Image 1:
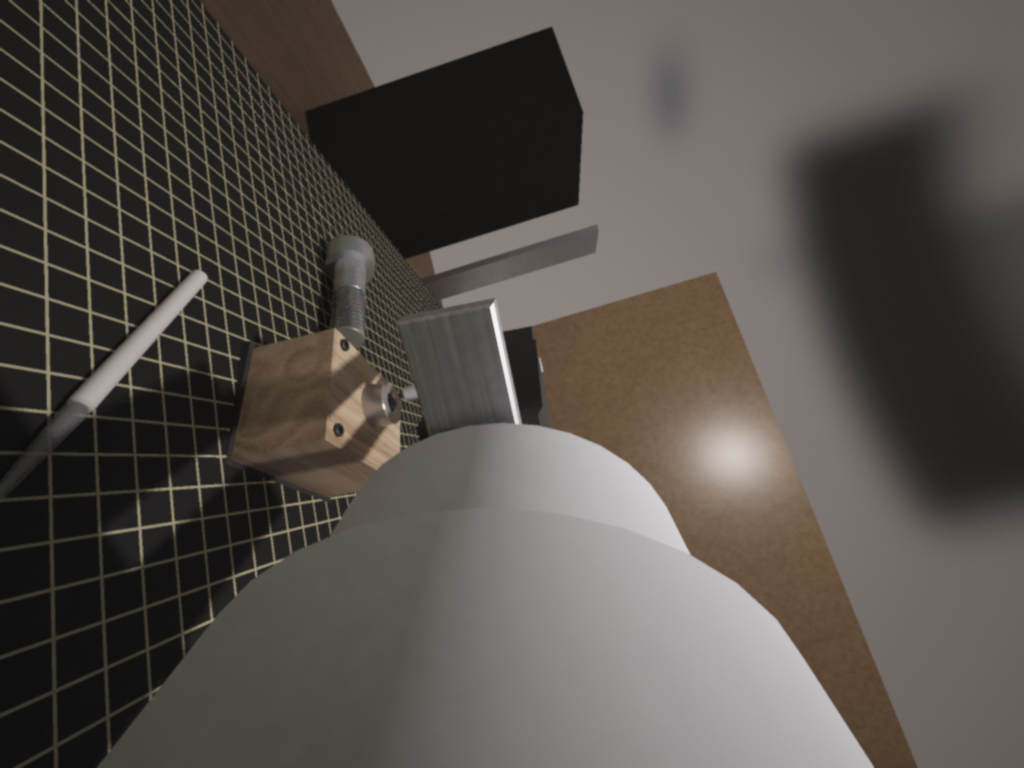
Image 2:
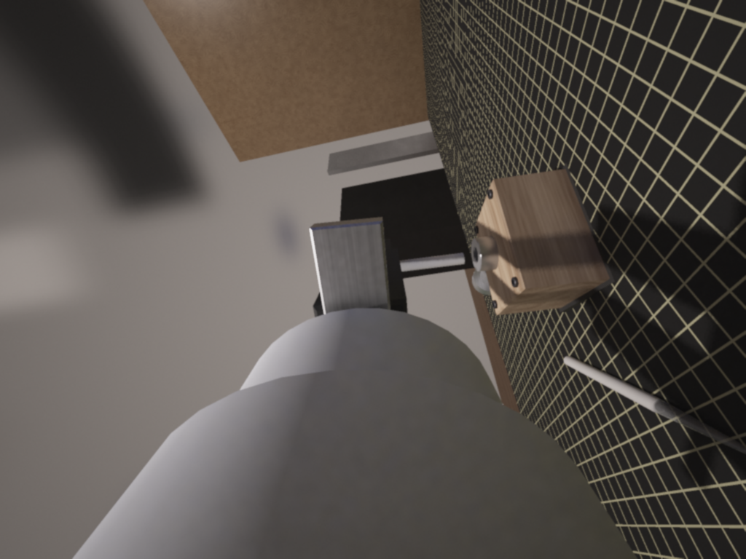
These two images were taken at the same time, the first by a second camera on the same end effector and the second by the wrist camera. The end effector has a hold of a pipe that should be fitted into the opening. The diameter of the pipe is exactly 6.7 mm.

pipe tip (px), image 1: [406, 394]
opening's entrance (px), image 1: [392, 402]
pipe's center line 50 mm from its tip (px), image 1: [512, 370]
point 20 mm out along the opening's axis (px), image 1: [434, 392]
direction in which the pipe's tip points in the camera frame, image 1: [-0.97, 0.21, 0.10]
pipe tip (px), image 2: [463, 258]
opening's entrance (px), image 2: [475, 254]
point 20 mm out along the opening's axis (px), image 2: [441, 259]
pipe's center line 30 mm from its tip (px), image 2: [412, 264]
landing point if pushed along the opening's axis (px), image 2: [474, 256]
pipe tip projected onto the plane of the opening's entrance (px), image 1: [392, 397]
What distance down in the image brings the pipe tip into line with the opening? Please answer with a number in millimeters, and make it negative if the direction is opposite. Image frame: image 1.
2
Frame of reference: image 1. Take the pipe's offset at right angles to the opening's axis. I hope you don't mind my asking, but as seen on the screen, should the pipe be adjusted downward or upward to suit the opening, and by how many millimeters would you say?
Downward, 2 mm
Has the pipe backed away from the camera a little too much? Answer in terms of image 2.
Yes
